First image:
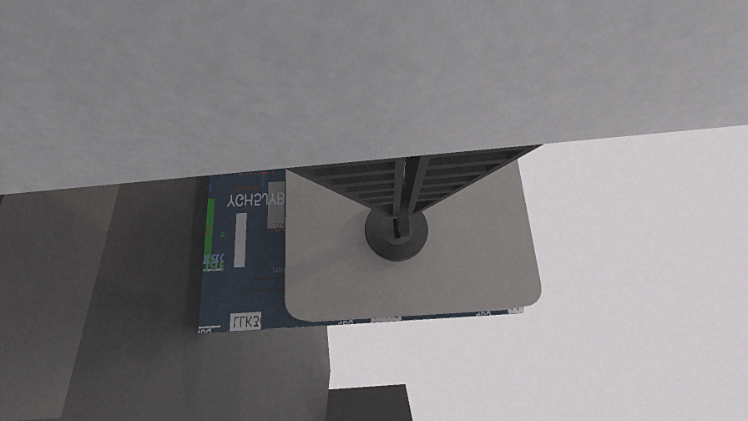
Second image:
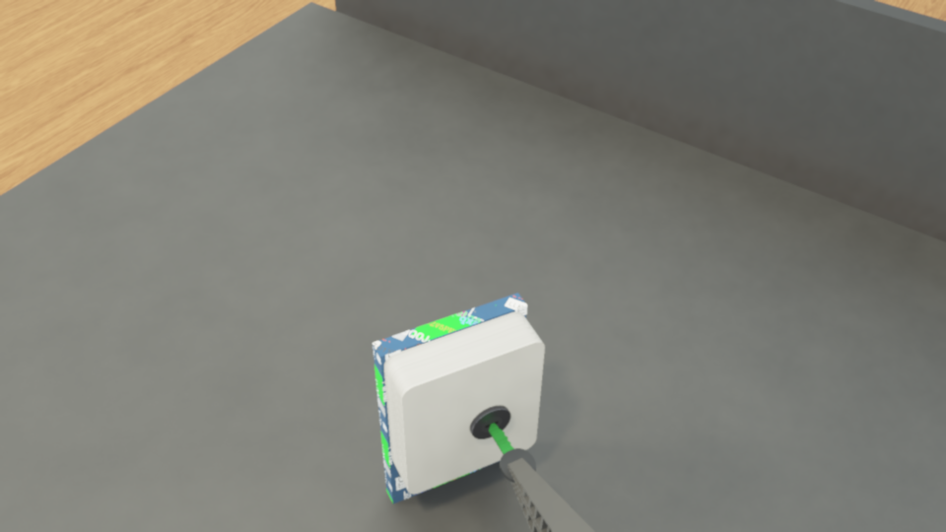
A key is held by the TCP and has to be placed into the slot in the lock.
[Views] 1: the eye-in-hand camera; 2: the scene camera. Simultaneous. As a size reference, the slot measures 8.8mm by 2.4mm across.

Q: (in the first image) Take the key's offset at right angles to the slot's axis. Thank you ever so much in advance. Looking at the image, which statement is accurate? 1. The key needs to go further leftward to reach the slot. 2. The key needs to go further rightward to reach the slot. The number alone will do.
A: 1
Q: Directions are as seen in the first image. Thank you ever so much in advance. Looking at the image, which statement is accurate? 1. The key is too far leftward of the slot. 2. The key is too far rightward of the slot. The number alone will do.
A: 2
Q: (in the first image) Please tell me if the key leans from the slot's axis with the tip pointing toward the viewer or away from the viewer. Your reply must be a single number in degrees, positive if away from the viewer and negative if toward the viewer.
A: 3
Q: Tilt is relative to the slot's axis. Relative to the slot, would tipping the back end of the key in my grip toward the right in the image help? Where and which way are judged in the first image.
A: Yes
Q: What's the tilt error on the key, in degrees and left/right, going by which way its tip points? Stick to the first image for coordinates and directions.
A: 3° right
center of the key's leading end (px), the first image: [399, 227]
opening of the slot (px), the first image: [396, 228]
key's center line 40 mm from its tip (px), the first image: [402, 199]
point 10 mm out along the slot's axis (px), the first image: [398, 221]
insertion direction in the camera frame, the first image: [-0.02, 0.29, 0.96]
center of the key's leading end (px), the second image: [492, 424]
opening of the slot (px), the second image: [491, 424]
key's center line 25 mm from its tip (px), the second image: [512, 455]
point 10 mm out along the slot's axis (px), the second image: [499, 436]
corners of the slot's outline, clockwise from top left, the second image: [485, 425], [498, 420], [498, 423], [485, 428]
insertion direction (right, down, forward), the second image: [-0.43, -0.63, 0.64]
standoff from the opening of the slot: 1 mm
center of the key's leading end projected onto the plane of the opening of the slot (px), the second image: [491, 423]
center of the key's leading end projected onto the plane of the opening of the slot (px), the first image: [399, 228]
